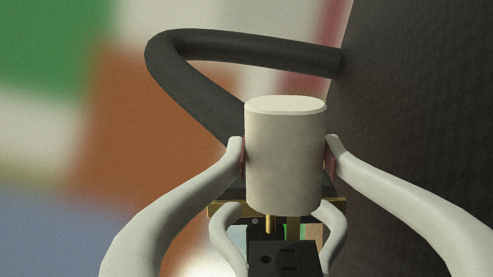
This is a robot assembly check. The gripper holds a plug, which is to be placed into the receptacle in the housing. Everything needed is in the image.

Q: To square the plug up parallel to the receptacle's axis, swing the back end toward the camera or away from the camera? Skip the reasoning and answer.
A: Toward
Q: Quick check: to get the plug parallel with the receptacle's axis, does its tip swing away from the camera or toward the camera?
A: Away
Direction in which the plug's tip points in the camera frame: [0.01, 0.94, 0.35]
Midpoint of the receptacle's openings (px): (278, 258)
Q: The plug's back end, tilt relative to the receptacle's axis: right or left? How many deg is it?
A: 1.5° right
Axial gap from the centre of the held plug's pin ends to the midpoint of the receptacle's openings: 12 mm
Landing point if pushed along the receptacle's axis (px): (282, 251)
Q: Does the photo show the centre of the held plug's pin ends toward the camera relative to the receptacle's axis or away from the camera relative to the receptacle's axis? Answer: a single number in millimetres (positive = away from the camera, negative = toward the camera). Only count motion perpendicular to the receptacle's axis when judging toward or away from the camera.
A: 5
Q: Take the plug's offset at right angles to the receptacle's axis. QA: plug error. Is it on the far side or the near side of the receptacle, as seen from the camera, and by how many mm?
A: Far side, 5 mm
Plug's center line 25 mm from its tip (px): (283, 186)
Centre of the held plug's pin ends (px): (282, 232)
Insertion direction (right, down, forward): [0.04, 0.93, 0.37]
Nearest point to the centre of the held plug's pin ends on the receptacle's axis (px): (278, 238)
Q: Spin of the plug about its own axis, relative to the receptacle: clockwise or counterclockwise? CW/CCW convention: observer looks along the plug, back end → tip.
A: Clockwise
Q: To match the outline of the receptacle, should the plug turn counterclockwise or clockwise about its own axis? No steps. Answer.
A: Counterclockwise
